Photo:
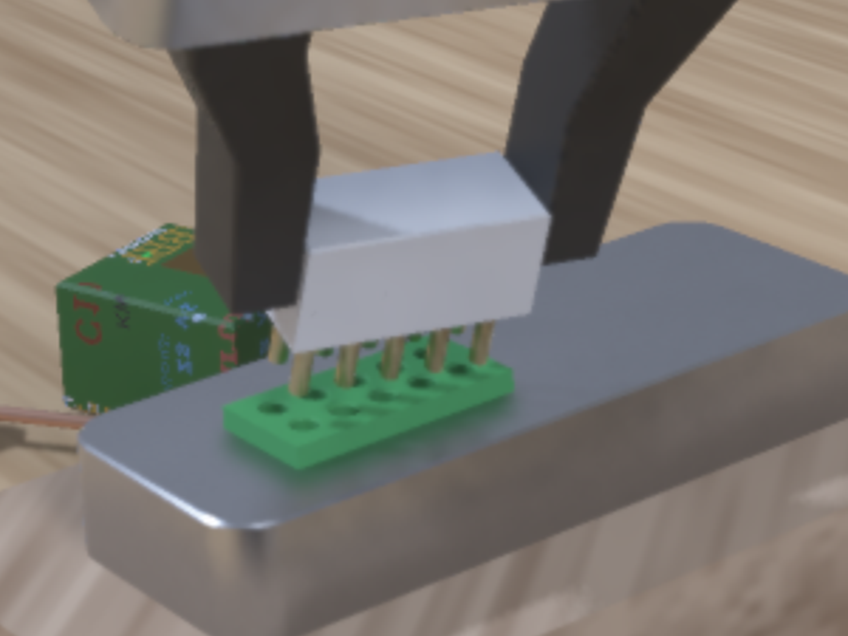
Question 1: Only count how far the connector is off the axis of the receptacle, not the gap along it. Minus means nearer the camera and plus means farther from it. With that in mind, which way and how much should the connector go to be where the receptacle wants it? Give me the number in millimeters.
+1.3 mm
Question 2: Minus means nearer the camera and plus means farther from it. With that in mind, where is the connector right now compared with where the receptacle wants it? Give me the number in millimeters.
-1.3 mm
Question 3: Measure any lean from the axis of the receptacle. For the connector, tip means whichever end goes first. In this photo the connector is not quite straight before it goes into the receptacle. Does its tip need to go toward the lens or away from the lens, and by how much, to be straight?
Toward the lens, 15°
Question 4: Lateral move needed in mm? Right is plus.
-1.2 mm
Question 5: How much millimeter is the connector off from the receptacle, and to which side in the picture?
1.2 mm to the right
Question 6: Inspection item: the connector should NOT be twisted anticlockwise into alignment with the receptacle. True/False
False
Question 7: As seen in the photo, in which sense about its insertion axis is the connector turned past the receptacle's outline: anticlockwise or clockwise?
clockwise
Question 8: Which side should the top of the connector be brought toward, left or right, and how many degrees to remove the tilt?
Left, 10°
